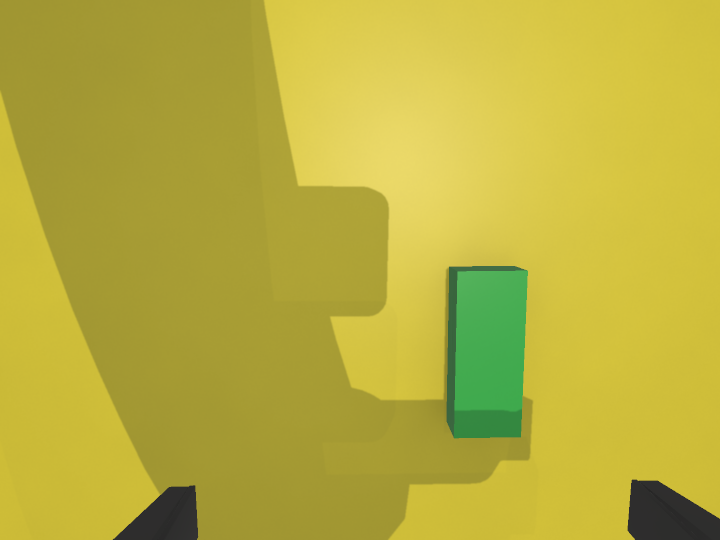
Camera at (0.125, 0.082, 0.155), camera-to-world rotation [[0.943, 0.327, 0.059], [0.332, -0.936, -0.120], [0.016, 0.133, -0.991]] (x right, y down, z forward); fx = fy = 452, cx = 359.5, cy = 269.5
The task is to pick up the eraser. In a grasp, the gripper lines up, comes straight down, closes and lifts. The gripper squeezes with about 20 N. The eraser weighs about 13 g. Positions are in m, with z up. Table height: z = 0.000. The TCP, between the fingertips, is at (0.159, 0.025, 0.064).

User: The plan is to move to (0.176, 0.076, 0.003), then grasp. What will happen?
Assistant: It's held firmly, and lifts cleanly.

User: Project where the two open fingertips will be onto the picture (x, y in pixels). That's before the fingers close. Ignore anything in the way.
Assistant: (351, 276) and (627, 274)
